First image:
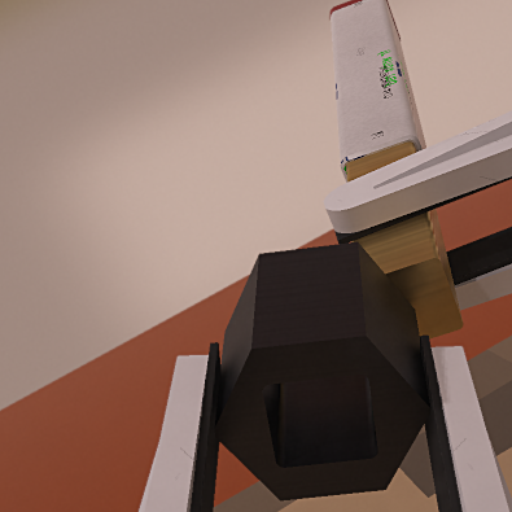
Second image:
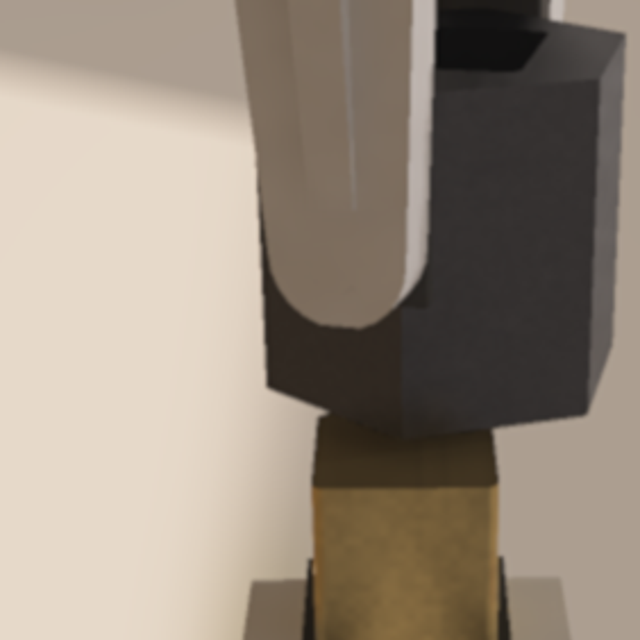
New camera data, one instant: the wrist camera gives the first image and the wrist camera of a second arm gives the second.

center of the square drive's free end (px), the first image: (409, 306)
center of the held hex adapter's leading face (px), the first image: (319, 319)
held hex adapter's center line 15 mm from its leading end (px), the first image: (320, 379)
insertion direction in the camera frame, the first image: [0.00, -0.50, 0.87]
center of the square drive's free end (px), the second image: (404, 449)
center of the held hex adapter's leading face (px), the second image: (443, 369)
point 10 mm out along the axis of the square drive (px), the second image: (403, 314)
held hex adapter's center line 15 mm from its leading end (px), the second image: (443, 176)
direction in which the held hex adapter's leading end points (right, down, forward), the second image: [0.01, 0.90, 0.44]
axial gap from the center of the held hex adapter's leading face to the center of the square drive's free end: 1 mm
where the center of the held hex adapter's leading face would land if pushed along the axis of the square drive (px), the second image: (443, 378)
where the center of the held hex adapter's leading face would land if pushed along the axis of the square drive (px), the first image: (319, 316)
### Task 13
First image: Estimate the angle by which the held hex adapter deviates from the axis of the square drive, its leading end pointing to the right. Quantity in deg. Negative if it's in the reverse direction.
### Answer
0
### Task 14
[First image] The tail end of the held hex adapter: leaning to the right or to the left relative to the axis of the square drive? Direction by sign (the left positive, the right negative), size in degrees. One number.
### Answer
0
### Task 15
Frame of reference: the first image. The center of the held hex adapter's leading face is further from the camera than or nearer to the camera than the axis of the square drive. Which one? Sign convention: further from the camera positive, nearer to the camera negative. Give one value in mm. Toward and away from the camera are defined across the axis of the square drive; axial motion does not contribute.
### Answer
0
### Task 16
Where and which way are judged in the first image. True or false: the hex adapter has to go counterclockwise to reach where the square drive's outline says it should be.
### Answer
True.
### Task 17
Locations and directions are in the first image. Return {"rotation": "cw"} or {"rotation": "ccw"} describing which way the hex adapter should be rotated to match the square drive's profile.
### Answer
{"rotation": "ccw"}
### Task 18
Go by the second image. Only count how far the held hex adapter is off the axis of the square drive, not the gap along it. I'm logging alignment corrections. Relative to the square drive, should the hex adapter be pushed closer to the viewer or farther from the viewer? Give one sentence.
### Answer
It should be pushed closer to the viewer.
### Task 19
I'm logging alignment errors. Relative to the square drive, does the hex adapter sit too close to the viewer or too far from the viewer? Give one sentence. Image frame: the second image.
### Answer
It sits too far from the viewer.
